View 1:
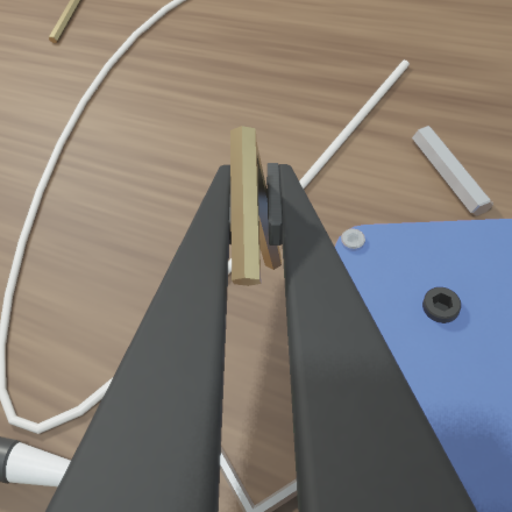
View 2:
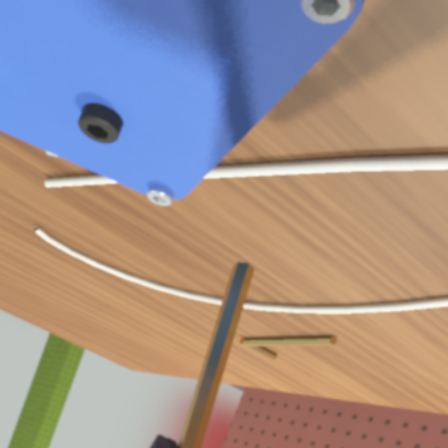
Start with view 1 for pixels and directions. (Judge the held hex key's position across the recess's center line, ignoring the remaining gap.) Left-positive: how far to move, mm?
-43.7 mm

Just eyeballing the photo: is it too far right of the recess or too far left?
It's too far left.

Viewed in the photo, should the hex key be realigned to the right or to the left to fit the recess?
Right

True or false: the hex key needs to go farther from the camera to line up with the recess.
False

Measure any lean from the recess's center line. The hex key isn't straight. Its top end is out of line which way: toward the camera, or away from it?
toward
